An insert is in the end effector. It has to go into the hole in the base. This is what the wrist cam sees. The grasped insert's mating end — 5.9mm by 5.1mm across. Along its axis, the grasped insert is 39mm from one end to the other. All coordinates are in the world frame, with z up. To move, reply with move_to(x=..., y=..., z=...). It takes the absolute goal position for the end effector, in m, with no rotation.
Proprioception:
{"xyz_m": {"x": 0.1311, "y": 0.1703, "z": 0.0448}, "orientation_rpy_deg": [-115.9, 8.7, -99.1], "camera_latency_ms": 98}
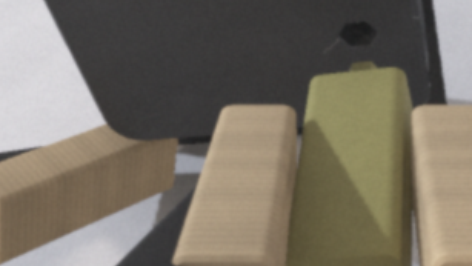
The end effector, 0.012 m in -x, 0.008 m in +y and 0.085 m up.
move_to(x=0.1191, y=0.1783, z=0.1298)
